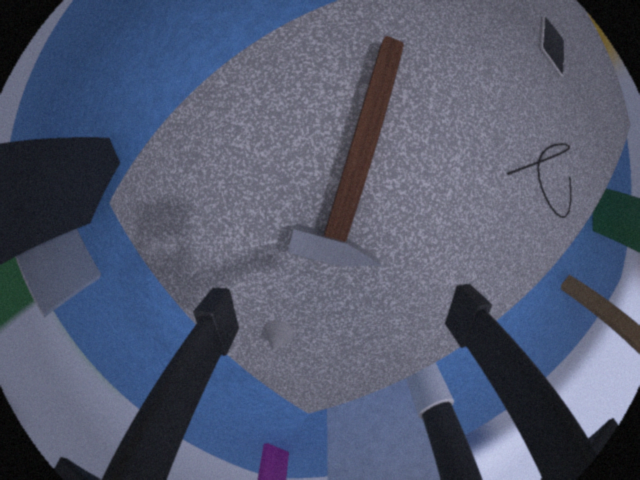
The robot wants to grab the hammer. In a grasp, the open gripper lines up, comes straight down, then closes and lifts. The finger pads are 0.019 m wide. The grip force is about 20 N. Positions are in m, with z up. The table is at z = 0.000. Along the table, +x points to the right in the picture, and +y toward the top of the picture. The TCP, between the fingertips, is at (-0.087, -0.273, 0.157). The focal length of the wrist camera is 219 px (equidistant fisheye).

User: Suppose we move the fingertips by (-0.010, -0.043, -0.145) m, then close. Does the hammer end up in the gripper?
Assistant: No.

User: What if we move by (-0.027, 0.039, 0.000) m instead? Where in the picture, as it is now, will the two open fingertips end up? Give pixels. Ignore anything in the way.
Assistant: (163, 220) and (408, 216)

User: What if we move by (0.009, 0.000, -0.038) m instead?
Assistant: (273, 271) and (431, 269)

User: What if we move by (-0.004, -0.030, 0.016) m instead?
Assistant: (231, 381) and (438, 376)
